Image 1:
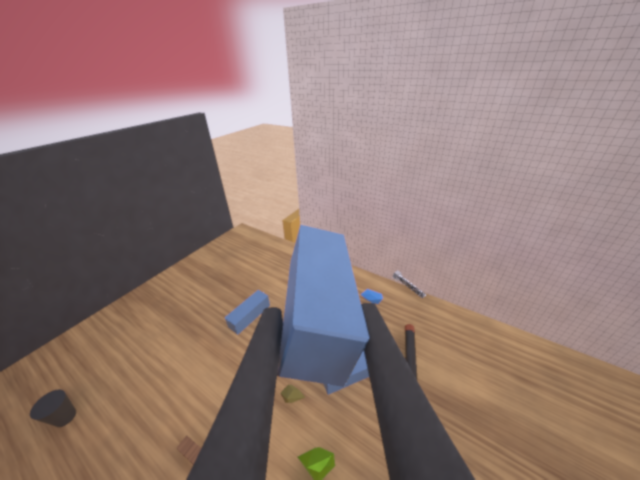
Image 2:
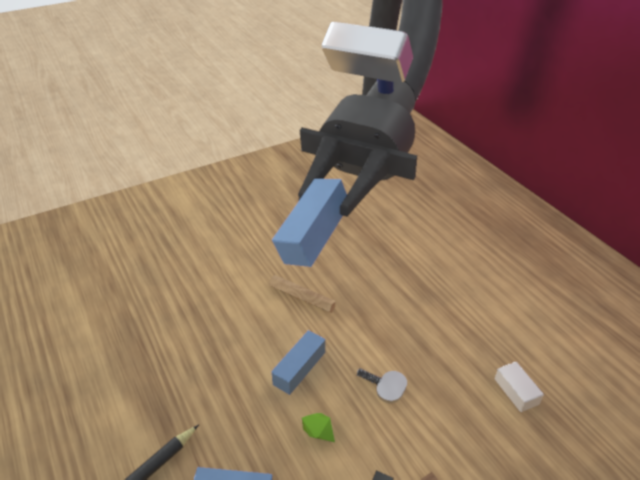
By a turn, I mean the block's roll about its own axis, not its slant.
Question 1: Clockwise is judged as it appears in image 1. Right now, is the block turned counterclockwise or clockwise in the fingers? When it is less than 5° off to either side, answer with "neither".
clockwise
